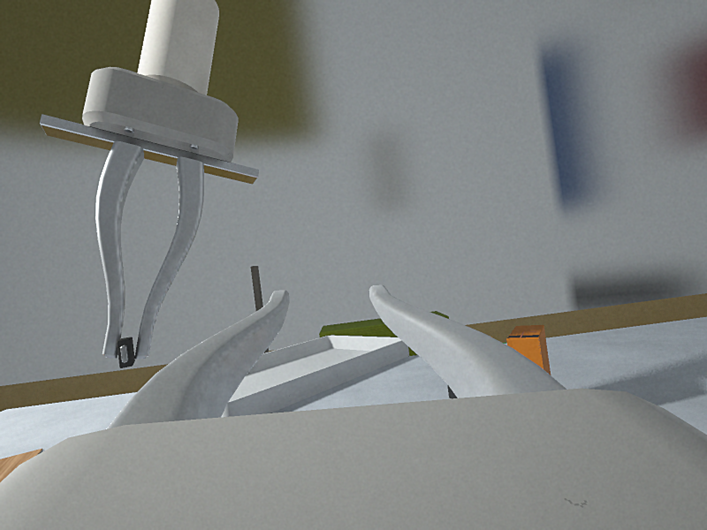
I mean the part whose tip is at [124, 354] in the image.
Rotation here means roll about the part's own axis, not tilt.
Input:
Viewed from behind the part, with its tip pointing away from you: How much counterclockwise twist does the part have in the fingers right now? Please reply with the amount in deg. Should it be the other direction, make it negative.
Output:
-14
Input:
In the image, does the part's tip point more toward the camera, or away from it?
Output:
Toward
